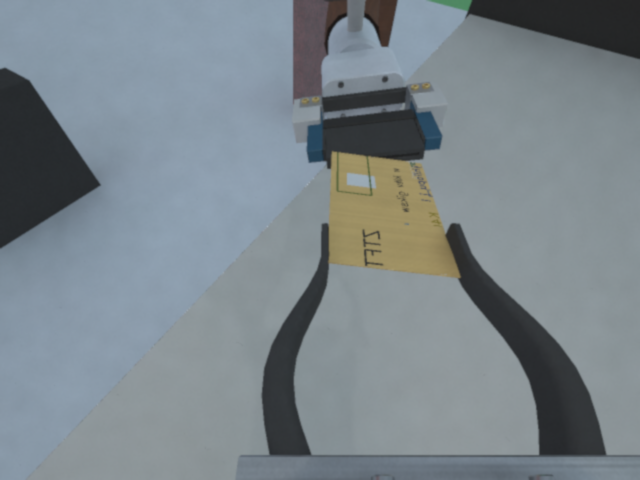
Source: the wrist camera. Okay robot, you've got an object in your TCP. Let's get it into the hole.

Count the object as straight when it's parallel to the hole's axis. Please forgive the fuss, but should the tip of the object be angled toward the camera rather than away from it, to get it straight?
Yes
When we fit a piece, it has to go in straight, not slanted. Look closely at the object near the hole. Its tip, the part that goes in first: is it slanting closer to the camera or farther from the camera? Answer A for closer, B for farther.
B
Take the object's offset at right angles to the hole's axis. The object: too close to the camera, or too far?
Too close
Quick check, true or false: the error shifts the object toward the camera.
True
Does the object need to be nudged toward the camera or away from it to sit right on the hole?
Away from it
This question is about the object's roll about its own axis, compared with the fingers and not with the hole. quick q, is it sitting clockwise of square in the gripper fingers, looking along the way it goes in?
yes
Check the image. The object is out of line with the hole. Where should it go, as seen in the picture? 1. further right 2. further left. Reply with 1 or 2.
2
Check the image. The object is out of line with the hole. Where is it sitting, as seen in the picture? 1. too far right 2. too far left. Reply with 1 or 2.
1
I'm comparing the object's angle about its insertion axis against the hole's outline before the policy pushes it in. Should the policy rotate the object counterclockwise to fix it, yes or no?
Yes.
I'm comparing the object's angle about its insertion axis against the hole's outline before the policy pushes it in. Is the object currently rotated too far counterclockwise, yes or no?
No.
